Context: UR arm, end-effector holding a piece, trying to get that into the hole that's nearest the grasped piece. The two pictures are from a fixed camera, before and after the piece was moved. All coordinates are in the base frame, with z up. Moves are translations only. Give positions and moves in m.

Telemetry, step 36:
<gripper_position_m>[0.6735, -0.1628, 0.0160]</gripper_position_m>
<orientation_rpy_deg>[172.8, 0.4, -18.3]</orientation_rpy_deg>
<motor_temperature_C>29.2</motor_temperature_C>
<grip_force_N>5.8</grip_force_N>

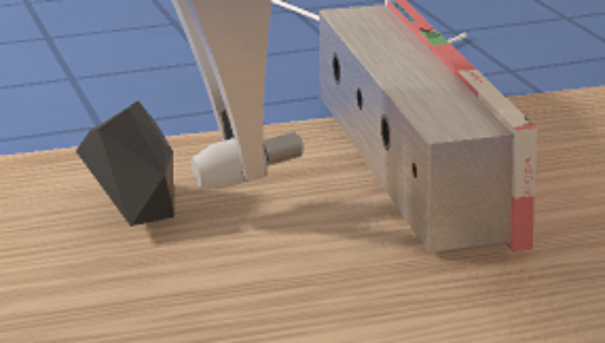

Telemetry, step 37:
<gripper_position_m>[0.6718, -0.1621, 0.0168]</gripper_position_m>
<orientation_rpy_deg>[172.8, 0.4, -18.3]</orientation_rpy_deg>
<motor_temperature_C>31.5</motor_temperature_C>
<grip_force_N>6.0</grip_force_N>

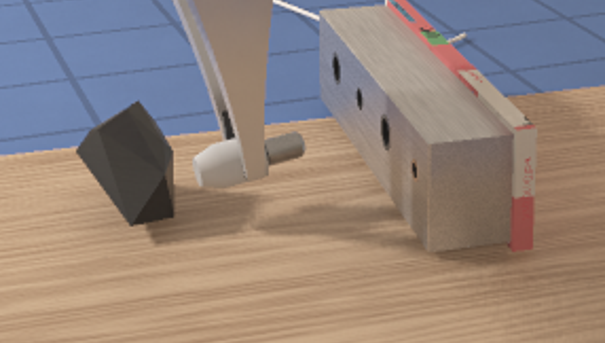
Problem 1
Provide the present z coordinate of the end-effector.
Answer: 0.0168 m
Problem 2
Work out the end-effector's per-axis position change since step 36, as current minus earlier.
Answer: [-0.0017, 0.0007, 0.0008]
